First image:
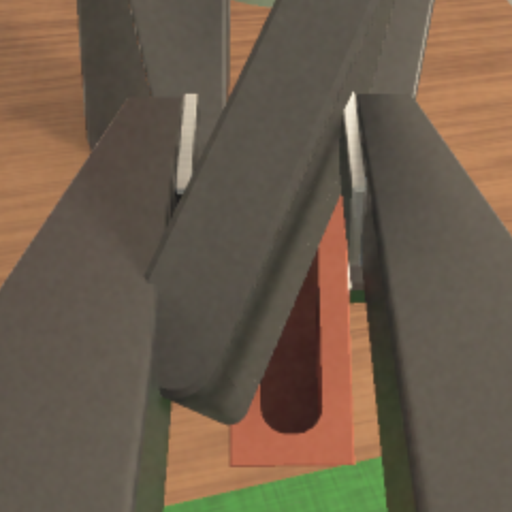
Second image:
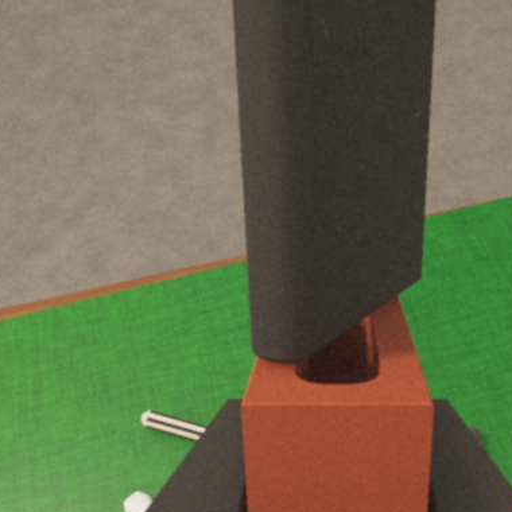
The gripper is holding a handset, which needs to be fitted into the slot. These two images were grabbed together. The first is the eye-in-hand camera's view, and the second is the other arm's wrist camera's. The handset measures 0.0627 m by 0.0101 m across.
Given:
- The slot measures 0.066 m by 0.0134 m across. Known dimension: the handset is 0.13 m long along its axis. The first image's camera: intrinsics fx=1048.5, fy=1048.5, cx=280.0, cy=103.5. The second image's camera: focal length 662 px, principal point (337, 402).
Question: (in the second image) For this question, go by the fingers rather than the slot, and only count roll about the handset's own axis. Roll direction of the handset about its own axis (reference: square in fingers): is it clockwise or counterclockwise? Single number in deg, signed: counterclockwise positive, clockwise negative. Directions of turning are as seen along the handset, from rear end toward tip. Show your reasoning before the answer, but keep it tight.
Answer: Across its tip, its midline runs from (331, 307) to (372, 313)
Square in the fingers, that would run from (329, 310) to (373, 310)
So it's rolled about 24° clockwise
=> -24

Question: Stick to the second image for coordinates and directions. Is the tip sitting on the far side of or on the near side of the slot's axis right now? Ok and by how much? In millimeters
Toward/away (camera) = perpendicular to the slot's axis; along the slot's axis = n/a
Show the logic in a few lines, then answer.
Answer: Tip at (351, 310), slot at (337, 318)
Gap along the axis ≈ 1.0 mm
Pushed straight in, it lands at (351, 315)
Its miss has a component of 2.7 px to the far side
Scale that way ≈ 1.52 px/mm
Offset = 2.7 / 1.52 = 1.8 mm
=> 1.8 mm to the far side

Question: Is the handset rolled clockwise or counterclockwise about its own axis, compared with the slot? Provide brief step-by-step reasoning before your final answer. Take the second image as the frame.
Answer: Across its tip, its midline runs from (331, 307) to (372, 313)
Matched to the slot, that would run from (329, 310) to (373, 310)
So it's rolled about 24° clockwise
=> clockwise

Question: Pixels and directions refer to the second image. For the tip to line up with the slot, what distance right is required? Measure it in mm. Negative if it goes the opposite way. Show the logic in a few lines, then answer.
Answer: Tip at (351, 310), slot at (337, 318)
Gap along the axis ≈ 1.0 mm
Pushed straight in, it lands at (351, 315)
Its miss has a component of 14.0 px right
Scale that way ≈ 5.2 px/mm
Offset = 14.0 / 5.2 = 2.7 mm
=> -2.7

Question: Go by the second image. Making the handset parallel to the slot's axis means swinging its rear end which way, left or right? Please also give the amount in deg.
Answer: 0 deg
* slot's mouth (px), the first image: (289, 278)
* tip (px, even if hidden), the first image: (276, 285)
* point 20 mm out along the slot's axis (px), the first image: (290, 263)
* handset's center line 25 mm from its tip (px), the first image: (277, 267)
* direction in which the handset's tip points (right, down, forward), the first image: [-0.01, 0.31, 0.95]
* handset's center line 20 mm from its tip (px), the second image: (352, 203)
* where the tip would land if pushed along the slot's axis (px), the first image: (276, 286)
